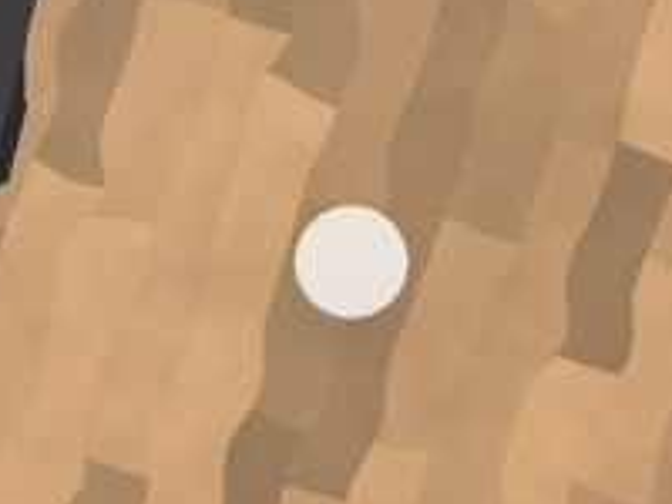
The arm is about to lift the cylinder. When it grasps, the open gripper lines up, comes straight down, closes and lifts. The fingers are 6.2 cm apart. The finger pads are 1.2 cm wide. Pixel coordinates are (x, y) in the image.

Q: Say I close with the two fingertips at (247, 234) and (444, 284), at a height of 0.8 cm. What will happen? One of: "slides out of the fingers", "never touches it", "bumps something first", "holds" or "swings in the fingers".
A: holds
